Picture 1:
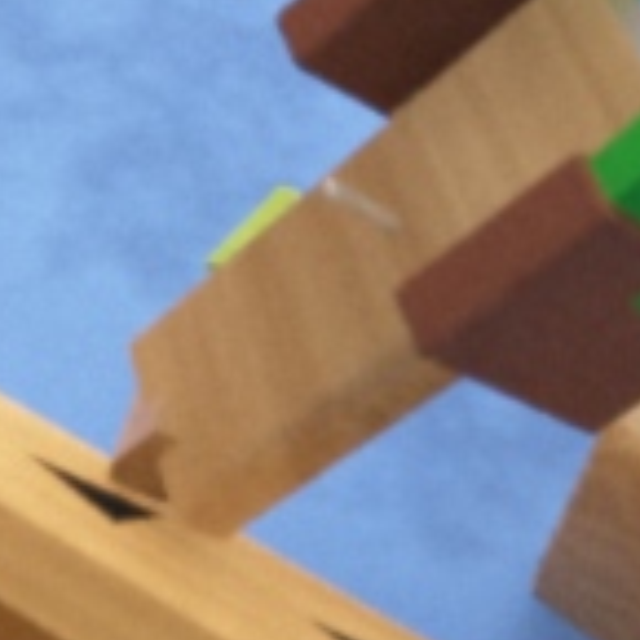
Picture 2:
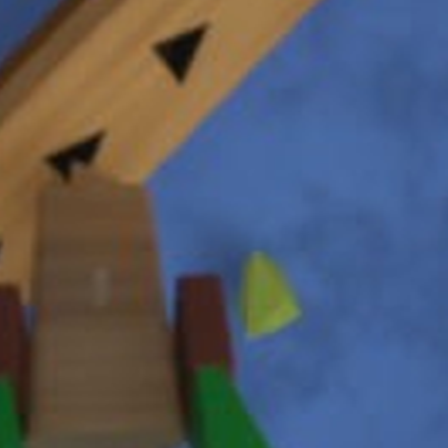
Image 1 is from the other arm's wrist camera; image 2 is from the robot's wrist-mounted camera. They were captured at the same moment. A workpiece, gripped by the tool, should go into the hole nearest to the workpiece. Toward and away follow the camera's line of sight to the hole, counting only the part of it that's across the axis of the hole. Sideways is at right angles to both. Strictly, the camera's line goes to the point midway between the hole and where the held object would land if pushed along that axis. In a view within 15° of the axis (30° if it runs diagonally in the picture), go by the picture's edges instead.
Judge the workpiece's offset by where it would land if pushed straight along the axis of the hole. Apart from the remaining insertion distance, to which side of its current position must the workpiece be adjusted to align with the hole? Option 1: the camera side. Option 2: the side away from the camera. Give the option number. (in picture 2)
1
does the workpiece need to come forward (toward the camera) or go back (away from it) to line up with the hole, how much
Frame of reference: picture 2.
forward, 3.9 mm
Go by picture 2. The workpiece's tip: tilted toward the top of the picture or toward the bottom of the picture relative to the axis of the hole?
up
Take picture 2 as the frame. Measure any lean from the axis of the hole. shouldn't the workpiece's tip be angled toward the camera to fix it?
yes
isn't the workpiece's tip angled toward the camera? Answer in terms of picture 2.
no
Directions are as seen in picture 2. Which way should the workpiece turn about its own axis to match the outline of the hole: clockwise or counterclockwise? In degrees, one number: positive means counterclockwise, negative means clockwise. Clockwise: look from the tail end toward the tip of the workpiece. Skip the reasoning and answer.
35
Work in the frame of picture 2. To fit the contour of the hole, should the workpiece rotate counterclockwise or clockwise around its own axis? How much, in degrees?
counterclockwise, 35°
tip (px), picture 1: [128, 474]
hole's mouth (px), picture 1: [100, 496]
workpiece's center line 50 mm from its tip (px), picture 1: [572, 134]
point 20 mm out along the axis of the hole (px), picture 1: [201, 297]
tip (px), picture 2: [91, 176]
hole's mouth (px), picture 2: [76, 159]
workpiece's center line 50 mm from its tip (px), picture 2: [102, 397]
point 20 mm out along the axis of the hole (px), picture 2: [136, 218]
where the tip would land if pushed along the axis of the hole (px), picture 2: [85, 170]
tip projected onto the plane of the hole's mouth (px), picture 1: [117, 496]
